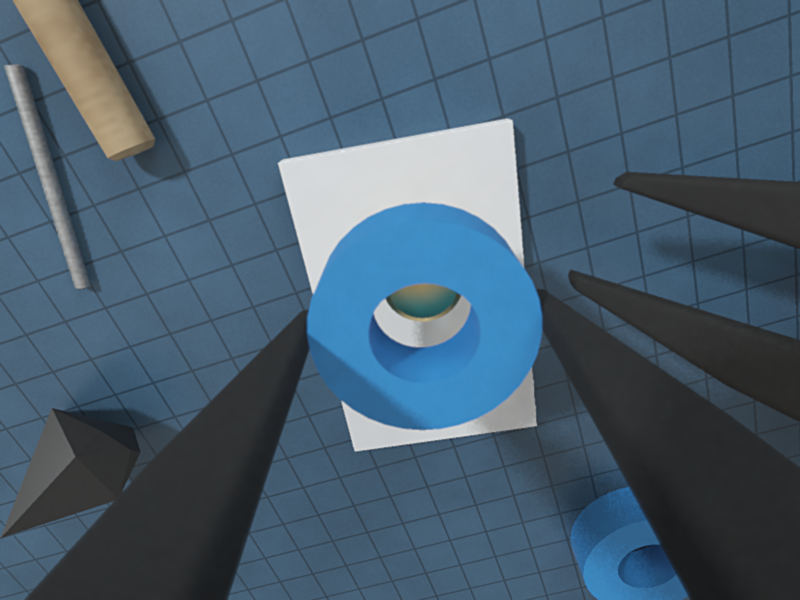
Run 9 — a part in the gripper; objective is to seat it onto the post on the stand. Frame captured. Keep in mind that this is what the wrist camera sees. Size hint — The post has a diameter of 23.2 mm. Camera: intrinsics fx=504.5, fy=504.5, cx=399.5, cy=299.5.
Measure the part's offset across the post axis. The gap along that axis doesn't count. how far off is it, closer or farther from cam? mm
farther, 1 mm
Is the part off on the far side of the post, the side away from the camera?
Yes
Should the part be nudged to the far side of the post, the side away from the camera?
No
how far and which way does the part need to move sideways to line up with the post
1 mm right
